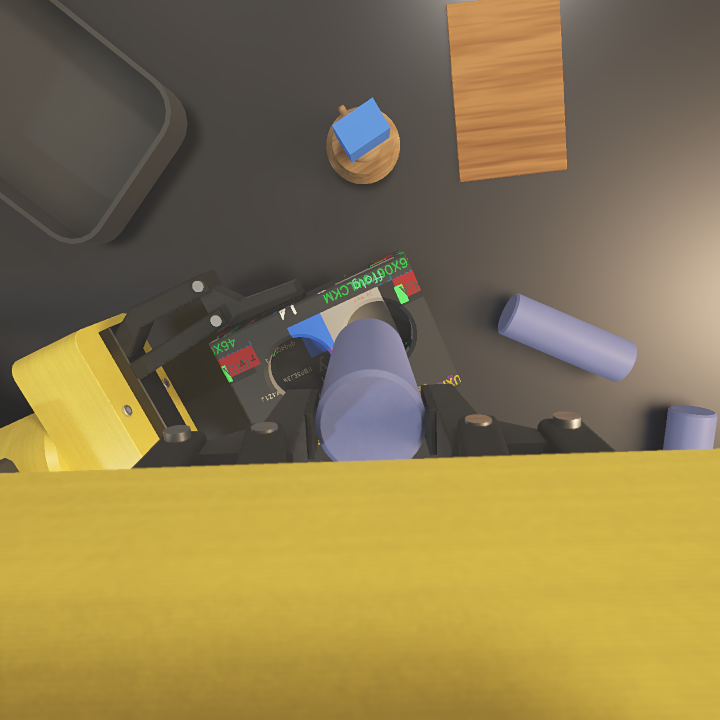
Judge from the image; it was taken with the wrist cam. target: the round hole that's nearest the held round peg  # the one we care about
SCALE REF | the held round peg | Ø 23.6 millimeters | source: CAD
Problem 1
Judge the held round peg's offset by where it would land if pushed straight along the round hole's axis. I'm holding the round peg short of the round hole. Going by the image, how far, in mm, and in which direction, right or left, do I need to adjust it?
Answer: 4 mm, right
